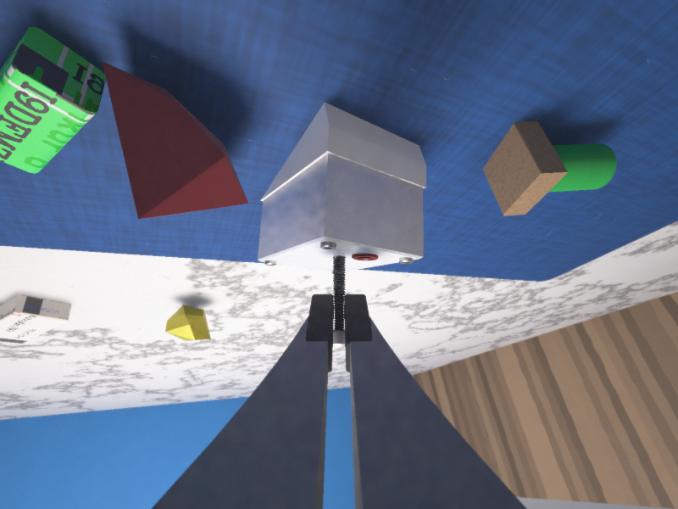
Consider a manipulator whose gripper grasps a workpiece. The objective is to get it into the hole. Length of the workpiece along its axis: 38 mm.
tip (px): (339, 256)
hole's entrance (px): (364, 258)
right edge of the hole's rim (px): (372, 258)
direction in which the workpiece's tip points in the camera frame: [0.00, -0.98, 0.19]
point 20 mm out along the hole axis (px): (363, 302)
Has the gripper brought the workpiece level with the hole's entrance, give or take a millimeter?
yes
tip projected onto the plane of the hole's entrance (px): (339, 256)
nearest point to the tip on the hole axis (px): (364, 259)
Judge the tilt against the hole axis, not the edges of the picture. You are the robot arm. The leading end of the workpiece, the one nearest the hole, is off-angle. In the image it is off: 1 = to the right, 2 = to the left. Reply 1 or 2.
2
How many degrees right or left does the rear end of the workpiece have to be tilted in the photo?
3° left.
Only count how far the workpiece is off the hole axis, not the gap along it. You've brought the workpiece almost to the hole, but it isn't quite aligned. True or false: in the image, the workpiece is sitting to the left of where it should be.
True
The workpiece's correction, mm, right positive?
12 mm
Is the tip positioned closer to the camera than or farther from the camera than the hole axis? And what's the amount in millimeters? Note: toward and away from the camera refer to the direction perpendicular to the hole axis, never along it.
Hard to tell from this view: somewhere between 11 mm closer and 0 mm. I'd look again from closer, or from another side.
